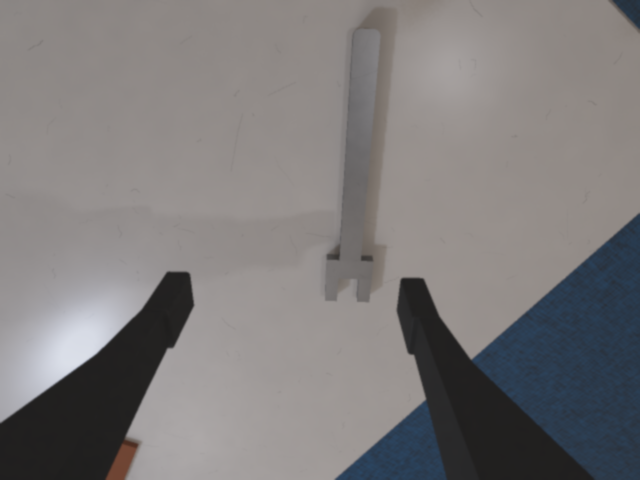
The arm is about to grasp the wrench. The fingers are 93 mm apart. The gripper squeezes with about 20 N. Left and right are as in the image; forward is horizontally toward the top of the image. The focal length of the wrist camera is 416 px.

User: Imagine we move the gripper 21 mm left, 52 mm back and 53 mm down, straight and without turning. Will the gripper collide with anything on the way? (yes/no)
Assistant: no

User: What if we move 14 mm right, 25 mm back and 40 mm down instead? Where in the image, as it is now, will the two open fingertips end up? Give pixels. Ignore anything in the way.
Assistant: (243, 288) and (407, 292)

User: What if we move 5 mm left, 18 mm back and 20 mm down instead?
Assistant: (198, 297) and (379, 302)

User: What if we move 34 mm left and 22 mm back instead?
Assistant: (127, 328) and (322, 333)

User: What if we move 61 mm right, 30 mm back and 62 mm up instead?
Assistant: (327, 461) and (593, 468)
